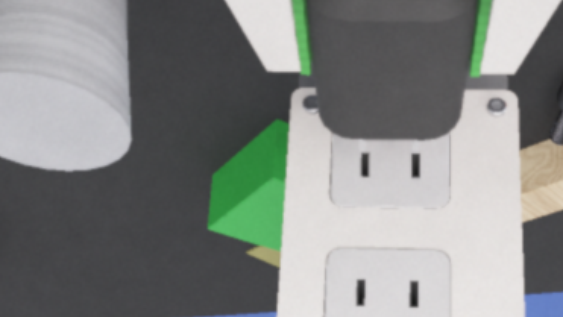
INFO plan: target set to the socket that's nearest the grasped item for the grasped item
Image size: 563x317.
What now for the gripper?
It's lined up and straight, so slide it straight in.
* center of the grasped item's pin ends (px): [389, 141]
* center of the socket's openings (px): [390, 165]
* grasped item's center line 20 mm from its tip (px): [390, 92]
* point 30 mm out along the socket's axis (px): [391, 95]
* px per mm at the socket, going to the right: 4.0
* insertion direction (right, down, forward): [0.03, 0.35, 0.94]
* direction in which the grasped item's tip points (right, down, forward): [0.03, 0.35, 0.94]
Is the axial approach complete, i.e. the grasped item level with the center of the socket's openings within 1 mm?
no
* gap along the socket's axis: 11.0 mm
